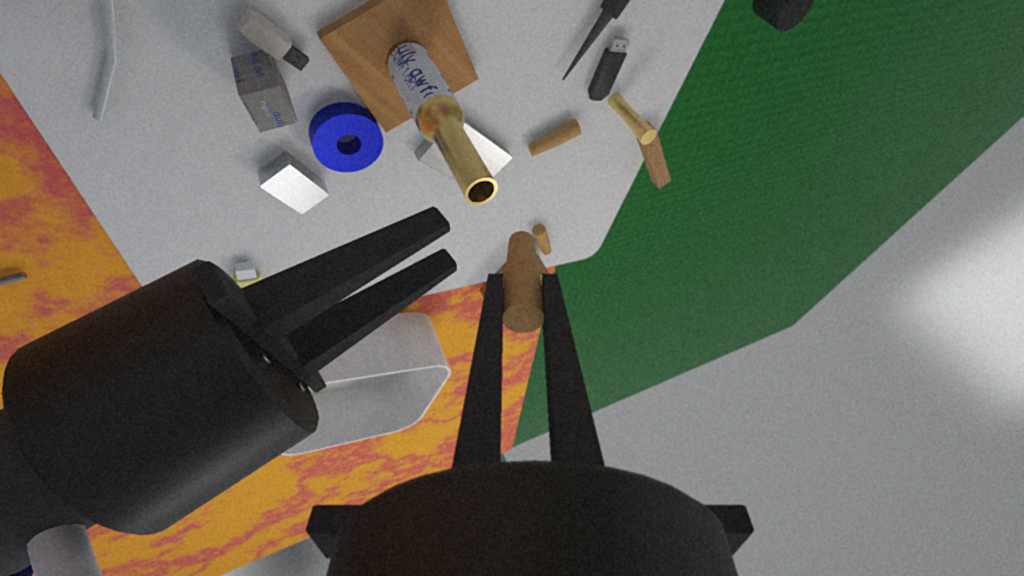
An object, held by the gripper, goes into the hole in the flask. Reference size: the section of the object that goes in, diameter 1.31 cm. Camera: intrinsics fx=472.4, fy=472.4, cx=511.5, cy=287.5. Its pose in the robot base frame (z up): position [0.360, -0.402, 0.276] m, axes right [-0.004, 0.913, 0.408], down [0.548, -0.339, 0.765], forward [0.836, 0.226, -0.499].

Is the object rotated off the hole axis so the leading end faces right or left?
right
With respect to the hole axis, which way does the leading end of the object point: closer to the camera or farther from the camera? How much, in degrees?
22 degrees farther
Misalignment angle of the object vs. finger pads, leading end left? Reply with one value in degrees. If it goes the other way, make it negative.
0
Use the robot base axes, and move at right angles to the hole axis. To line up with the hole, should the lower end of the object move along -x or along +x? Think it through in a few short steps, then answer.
Move right ≈ -4.3 mm, along [-0.32, 0.95, 0.00]
Move farther from the camera ≈ 13.7 mm, along [0.95, 0.32, 0.00]
x: -4.3 × -0.32 + 13.7 × 0.95 = 14.4 mm
=> +x
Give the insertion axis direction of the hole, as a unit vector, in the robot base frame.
[0.00, 0.00, -1.00]
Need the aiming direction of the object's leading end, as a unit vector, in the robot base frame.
[0.25, 0.40, -0.88]
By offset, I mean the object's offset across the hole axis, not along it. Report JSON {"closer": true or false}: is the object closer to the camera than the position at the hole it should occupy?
{"closer": true}
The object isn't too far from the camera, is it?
No, it isn't.
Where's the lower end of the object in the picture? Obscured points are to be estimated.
(521, 241)
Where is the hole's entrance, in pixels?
(481, 191)
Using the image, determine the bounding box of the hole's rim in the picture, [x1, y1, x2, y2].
[467, 180, 494, 202]
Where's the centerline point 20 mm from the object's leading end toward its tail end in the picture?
(522, 274)
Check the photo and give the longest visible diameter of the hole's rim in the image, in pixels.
29
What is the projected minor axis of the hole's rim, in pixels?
19
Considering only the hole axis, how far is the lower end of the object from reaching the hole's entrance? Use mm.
45.0 mm
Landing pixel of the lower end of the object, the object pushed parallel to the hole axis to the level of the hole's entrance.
(479, 168)
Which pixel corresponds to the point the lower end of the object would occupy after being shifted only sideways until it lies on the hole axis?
(521, 262)
